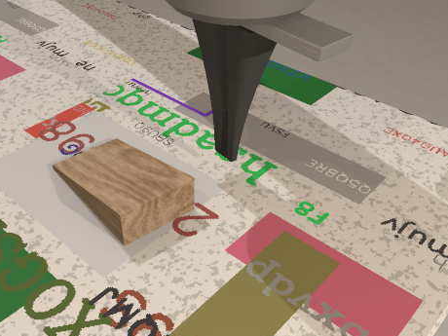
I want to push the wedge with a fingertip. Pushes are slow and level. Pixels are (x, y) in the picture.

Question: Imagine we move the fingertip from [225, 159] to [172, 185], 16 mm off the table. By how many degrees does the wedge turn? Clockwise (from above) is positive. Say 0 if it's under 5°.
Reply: 9
